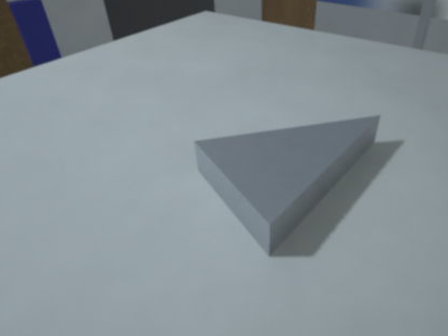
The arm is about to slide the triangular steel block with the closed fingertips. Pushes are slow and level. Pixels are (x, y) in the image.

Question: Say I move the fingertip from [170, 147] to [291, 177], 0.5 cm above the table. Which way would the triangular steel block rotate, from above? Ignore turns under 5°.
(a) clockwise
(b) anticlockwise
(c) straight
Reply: b
